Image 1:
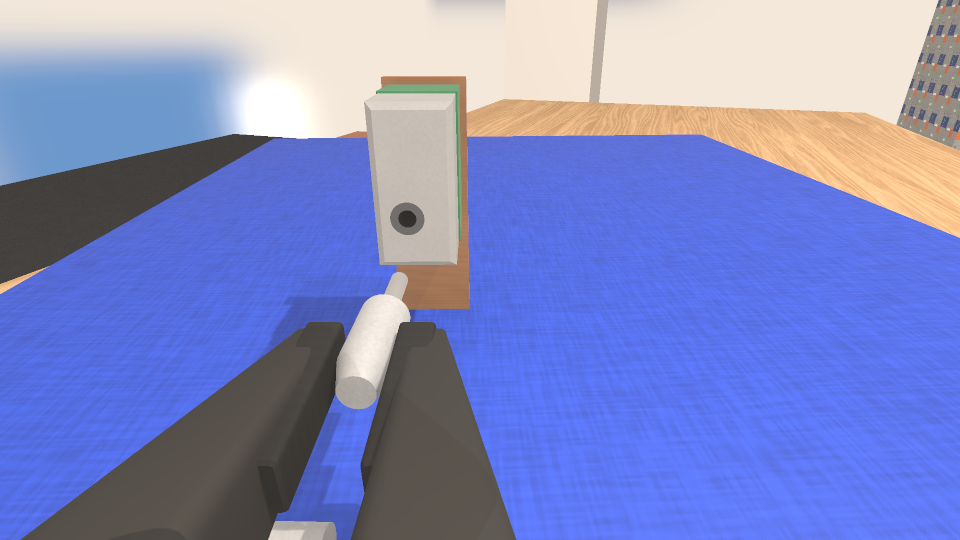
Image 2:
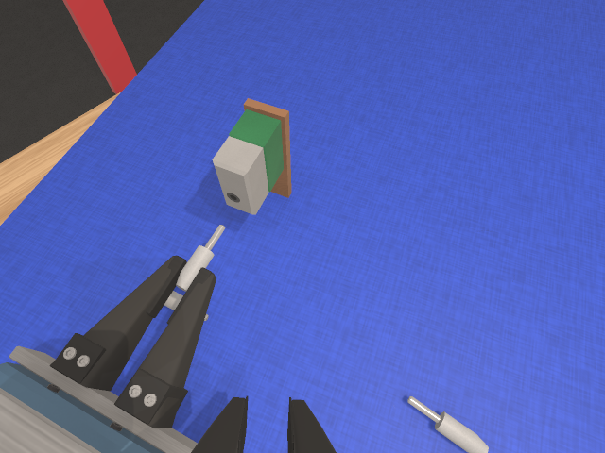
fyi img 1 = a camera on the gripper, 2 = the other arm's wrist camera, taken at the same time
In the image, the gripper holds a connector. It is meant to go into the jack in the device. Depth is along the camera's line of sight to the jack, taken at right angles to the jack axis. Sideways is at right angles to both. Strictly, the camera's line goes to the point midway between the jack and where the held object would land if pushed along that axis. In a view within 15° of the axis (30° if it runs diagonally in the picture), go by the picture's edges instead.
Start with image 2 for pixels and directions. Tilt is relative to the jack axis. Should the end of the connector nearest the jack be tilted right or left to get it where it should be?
left
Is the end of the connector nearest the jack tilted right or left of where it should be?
right
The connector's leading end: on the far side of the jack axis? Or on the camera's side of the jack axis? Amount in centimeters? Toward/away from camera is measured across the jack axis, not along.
0.9 cm to the far side
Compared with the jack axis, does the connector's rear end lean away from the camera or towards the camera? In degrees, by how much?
1° away
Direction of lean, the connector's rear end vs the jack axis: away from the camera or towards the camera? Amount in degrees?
1° away
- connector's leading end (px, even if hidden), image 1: (400, 278)
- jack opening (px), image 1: (407, 219)
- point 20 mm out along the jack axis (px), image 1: (396, 248)
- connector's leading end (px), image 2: (222, 225)
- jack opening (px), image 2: (233, 197)
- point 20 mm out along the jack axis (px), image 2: (216, 225)
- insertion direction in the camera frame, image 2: [0.41, -0.80, 0.44]
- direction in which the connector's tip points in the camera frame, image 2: [0.44, -0.79, 0.43]
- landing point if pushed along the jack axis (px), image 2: (235, 206)
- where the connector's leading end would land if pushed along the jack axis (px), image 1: (407, 254)
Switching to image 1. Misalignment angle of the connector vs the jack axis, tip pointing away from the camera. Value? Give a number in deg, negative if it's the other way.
-1
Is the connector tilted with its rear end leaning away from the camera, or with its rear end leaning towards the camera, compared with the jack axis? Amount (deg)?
1° away
